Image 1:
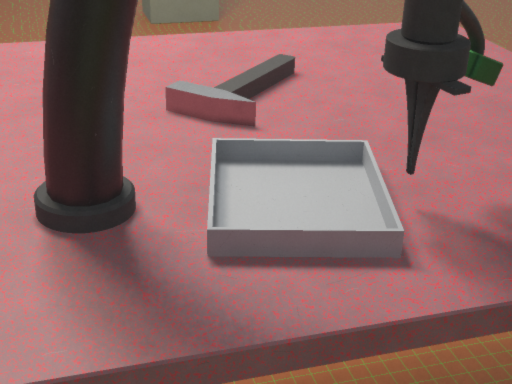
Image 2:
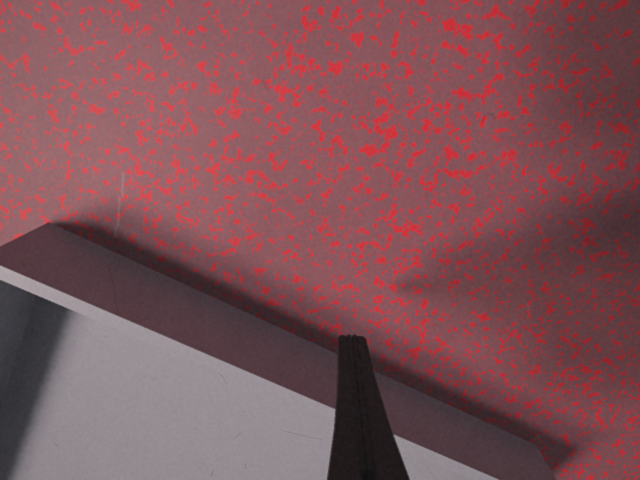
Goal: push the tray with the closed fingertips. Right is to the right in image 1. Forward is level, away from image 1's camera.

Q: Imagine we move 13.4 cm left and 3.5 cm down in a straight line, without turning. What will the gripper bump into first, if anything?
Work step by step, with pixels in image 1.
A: Path of the gripper's tip: (410, 173) to (266, 202)
Height above the table: 3.1 cm to -0.4 cm
After 2.4 cm, a finger hits the tray at (381, 177).
Answer: The tray
